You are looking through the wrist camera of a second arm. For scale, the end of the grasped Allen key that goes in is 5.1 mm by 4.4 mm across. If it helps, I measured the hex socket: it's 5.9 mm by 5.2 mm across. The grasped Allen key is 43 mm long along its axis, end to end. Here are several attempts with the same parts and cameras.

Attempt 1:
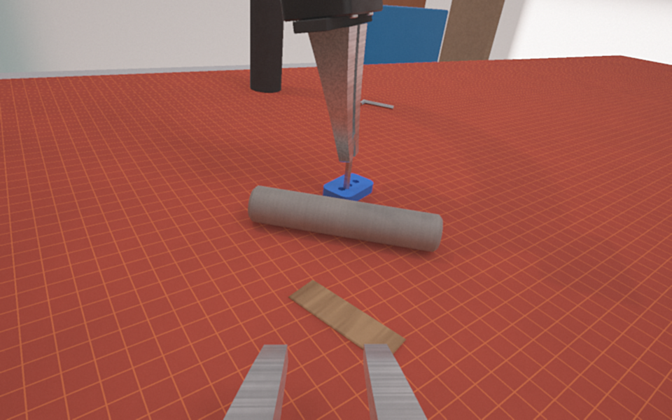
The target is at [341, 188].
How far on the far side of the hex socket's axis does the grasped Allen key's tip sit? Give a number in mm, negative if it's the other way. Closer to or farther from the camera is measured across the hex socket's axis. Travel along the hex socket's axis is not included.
2
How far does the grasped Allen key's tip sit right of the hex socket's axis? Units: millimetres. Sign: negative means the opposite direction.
3

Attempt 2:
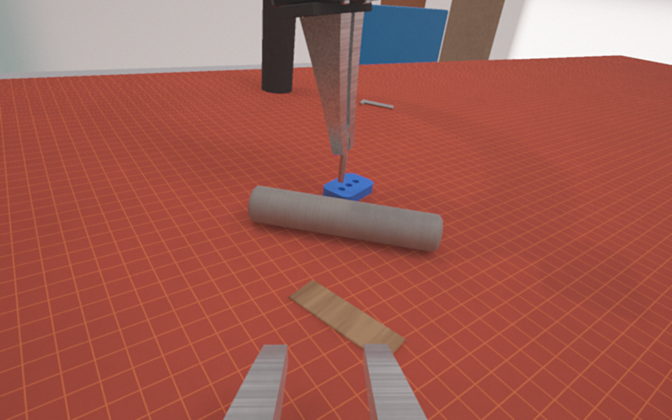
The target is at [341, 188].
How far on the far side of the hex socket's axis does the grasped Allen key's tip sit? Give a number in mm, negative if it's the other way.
-2
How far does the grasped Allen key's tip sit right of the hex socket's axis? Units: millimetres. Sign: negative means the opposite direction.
-1

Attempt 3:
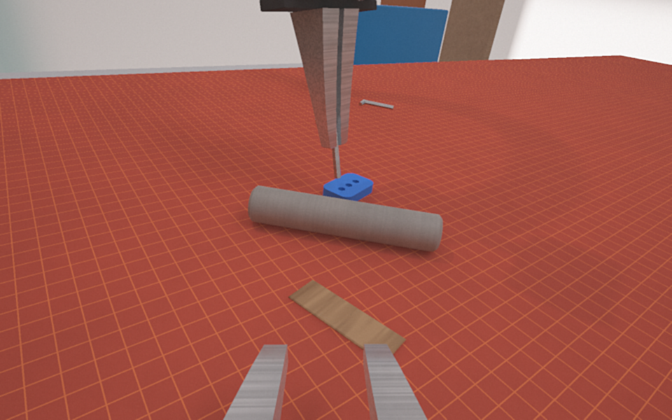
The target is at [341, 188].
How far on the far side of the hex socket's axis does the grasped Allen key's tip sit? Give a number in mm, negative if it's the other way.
-1
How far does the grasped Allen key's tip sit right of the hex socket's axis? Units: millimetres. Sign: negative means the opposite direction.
-4

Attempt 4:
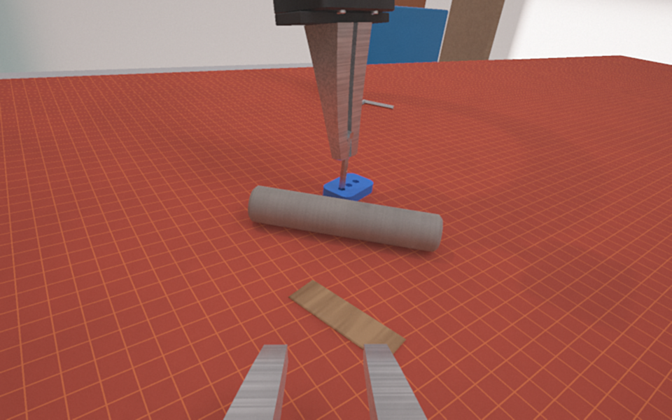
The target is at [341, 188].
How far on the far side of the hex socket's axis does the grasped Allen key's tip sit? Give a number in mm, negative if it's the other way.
0
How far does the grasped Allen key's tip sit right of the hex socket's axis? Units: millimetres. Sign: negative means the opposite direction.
0

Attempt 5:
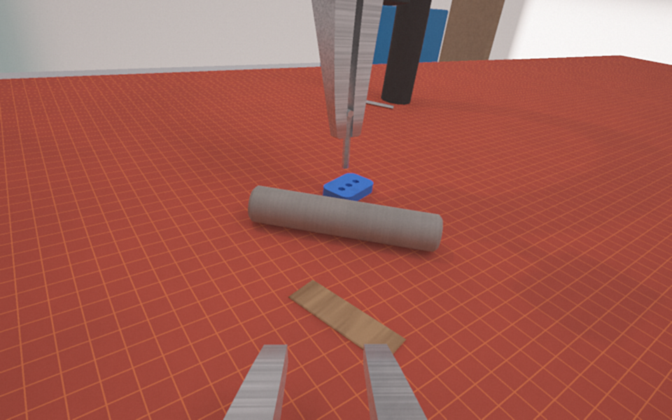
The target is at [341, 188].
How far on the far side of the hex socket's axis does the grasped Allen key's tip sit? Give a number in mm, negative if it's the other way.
4
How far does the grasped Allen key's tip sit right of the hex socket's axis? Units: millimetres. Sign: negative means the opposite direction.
1

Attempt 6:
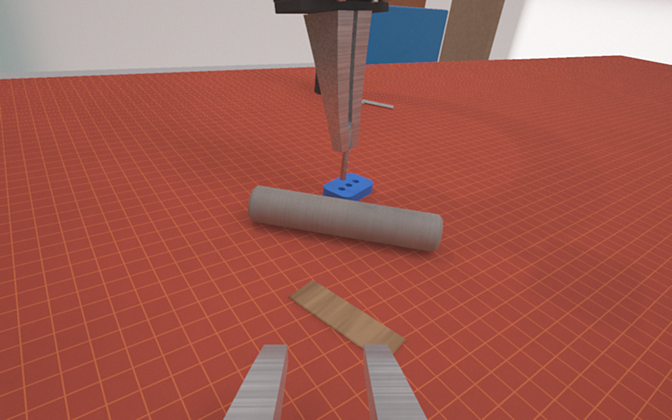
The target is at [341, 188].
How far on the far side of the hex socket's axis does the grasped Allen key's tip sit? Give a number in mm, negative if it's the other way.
0
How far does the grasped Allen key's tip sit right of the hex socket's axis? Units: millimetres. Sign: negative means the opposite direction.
0

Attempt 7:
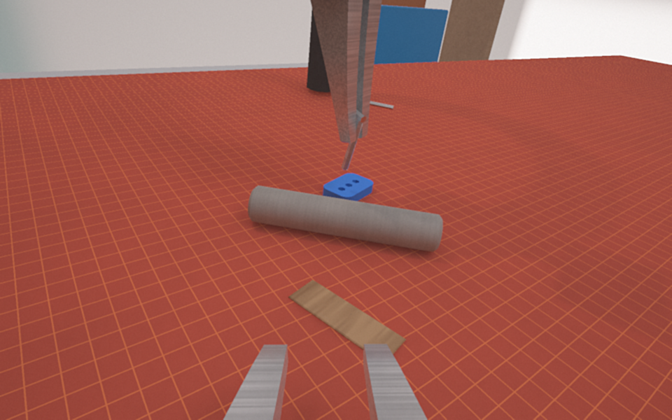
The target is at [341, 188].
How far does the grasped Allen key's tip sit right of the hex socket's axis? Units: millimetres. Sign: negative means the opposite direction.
0

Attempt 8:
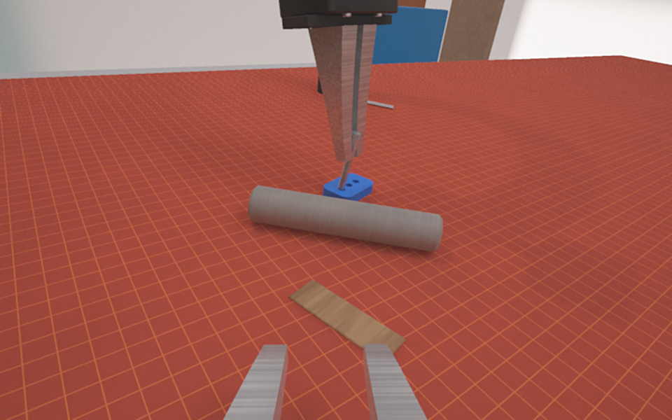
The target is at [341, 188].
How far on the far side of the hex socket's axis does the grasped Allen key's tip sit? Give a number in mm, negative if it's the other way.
-1
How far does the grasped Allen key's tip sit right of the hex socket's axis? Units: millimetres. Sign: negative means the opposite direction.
-1
